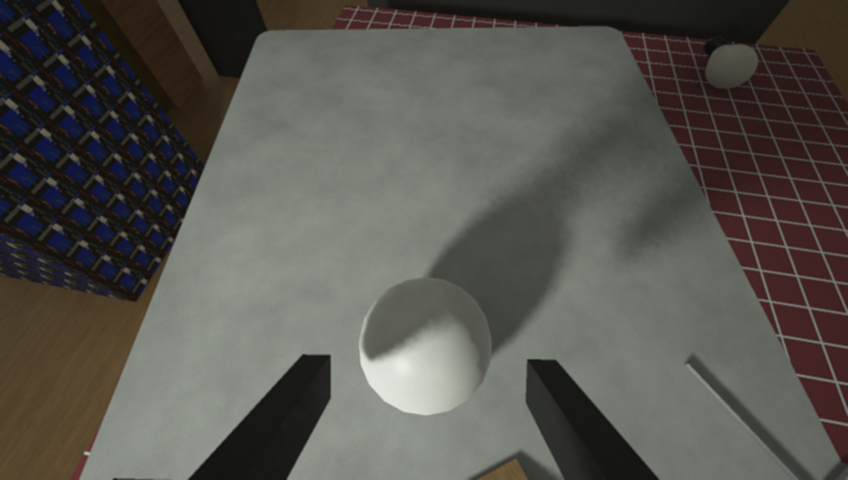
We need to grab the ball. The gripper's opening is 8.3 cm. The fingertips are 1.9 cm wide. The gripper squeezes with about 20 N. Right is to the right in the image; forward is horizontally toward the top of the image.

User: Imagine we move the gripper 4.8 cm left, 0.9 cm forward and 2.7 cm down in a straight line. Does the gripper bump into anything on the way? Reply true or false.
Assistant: true
